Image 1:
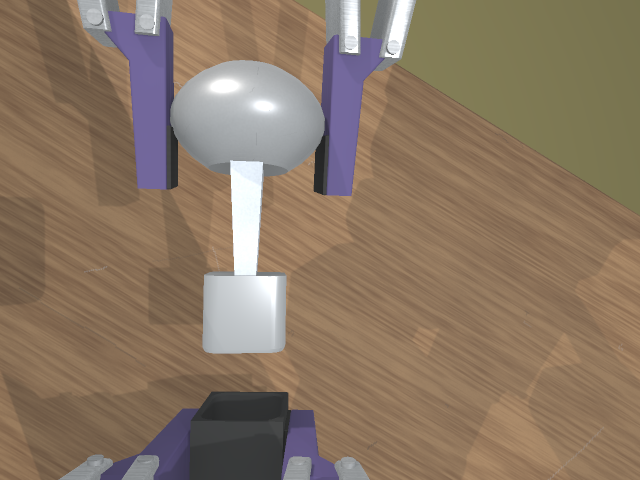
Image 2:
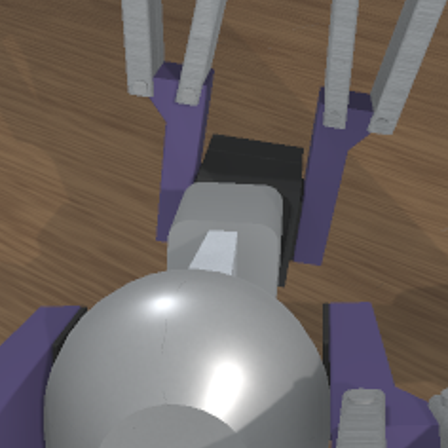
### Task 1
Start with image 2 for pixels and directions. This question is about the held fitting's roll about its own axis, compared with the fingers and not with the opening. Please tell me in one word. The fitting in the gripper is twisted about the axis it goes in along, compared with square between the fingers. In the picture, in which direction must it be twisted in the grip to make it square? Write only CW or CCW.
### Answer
CCW
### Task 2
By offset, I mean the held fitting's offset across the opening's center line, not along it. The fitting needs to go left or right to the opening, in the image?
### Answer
Right
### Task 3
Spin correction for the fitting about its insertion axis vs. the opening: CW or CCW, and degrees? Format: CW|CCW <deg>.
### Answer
CW 6.3
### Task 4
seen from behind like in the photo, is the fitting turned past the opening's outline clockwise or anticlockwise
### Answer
anticlockwise
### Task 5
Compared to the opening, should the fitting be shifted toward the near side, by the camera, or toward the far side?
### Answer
Toward the far side, 14.1 mm.
